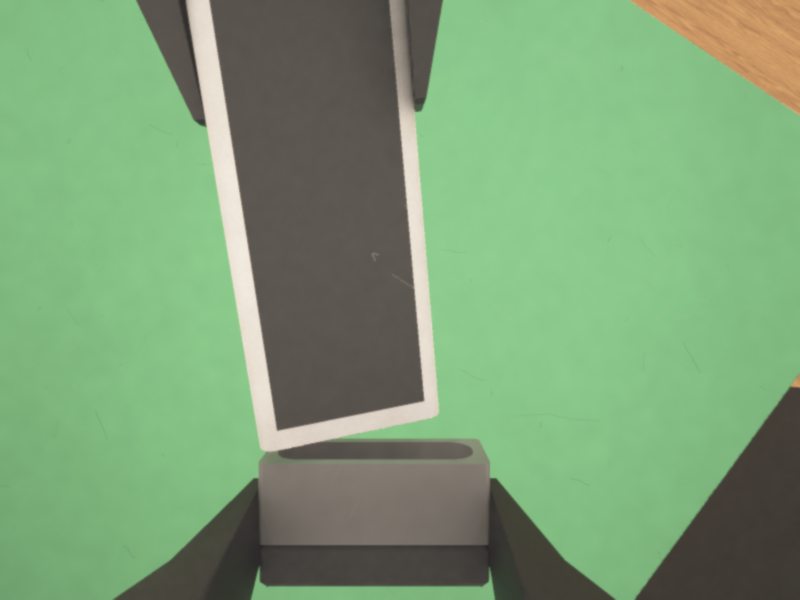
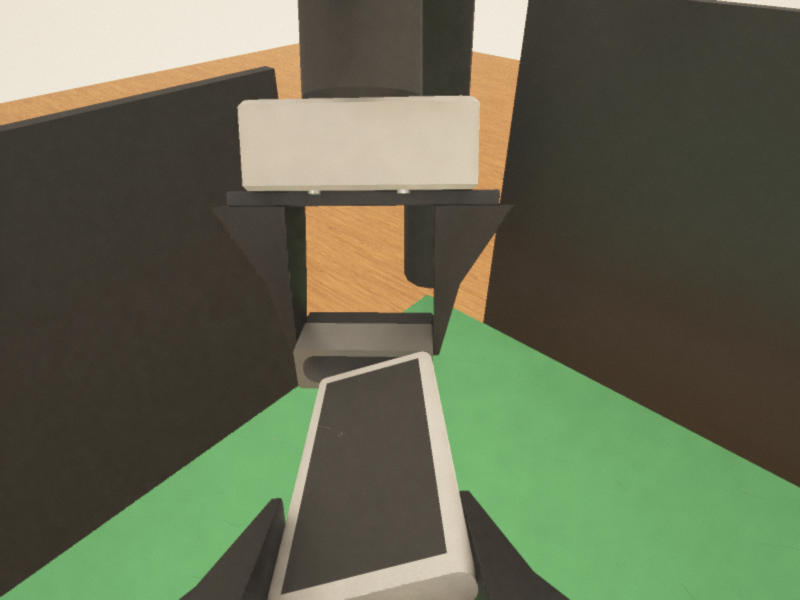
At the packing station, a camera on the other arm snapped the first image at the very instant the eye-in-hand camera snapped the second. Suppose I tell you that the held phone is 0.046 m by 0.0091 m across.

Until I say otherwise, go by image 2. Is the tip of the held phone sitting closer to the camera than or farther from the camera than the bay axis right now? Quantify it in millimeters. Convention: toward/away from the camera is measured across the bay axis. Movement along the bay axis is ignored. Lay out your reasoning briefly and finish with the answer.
Image 2: tip at (375, 374), bay at (363, 370)
Image 1: tip at (352, 426), bay at (375, 450)
Let g be the gap along the axis, d the offset away from image 2's camera, and s the offset to the right in image 2
s ≈ 5.1 mm
In image 2 it looks 0.9 mm out along the axis: 0.62 g + 0.79 d - 0.02 s = 0.9
In image 1 it looks 5.9 mm out along the axis: 0.95 g + 0.31 d + 0.08 s = 5.9
Solving: g = 7.2 mm, d = -4.4 mm
Answer: closer, 4.4 mm
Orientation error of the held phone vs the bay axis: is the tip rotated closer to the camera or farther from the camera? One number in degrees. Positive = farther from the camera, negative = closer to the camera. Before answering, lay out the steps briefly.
Tip at (375, 374)
50 mm back along its center line: (373, 450)
If it were straight, that would be at (360, 474)
The difference has a component of 22.6 px closer to the camera
At about 2.29 px/mm, that's 22.6 / 2.29 = 9.9 mm
Its rear end leans asin(9.9 / 50) = 11° that way, so its tip points farther from the camera
Answer: +11
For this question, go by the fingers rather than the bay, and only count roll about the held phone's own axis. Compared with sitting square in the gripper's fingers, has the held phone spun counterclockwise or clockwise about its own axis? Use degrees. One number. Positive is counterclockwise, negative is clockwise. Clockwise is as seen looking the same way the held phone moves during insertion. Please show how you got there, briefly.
Across its tip, its midline runs from (320, 390) to (431, 359)
Square in the fingers, that would run from (317, 376) to (433, 372)
So it's rolled about 15° counterclockwise
Answer: +15
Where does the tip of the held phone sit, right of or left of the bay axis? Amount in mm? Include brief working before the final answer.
Tip at (375, 374), bay at (363, 370)
Gap along the axis ≈ 7.2 mm
Pushed straight in, it lands at (377, 363)
Its miss has a component of 12.5 px right
Scale that way ≈ 2.44 px/mm
Offset = 12.5 / 2.44 = 5.1 mm
Answer: right, 5.1 mm
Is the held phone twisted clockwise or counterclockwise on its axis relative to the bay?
counterclockwise
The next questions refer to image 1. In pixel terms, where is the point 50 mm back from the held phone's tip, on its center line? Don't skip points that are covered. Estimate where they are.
(328, 231)
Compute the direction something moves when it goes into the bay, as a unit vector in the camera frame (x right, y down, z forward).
[0.00, 1.00, 0.04]
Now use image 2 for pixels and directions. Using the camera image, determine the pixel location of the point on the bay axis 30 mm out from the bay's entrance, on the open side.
(354, 421)
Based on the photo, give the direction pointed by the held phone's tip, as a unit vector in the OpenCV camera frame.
[-0.03, -0.33, 0.94]
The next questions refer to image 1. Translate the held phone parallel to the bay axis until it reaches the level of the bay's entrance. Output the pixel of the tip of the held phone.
(352, 454)
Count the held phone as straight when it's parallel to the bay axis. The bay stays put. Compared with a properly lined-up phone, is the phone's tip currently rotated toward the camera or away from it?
The tip is rotated 10° away from the camera.
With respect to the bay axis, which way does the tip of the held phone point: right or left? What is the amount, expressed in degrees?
right, 6 deg
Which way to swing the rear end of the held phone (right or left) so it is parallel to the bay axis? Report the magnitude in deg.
right, 6 deg
